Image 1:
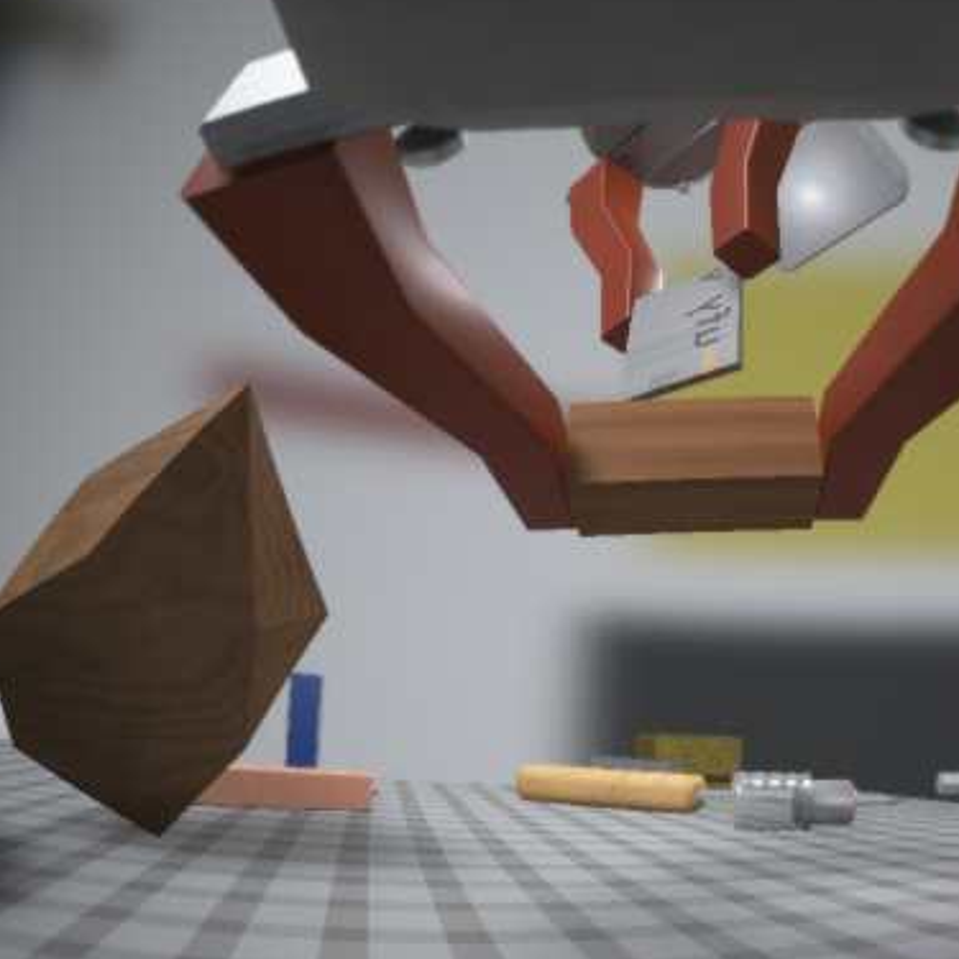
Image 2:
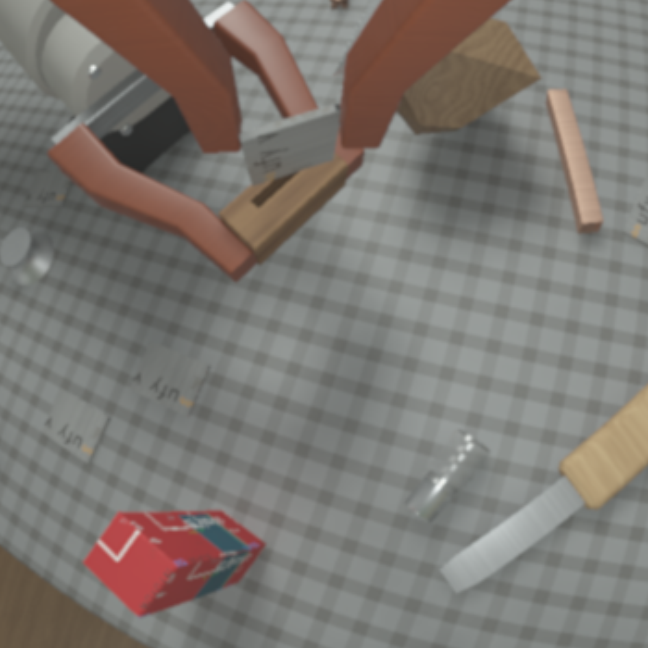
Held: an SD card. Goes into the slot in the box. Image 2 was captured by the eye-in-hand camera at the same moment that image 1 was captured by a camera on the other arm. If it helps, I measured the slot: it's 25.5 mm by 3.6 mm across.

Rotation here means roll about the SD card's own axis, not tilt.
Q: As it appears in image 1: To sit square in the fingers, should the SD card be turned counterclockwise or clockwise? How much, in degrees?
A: 17° counterclockwise
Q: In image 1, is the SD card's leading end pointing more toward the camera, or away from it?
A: toward
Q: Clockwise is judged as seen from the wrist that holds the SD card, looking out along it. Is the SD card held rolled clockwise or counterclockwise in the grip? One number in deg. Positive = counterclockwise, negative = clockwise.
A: 17
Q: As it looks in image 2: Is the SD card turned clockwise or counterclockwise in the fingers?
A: counterclockwise
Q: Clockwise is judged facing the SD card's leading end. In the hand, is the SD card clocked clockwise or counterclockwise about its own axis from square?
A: clockwise
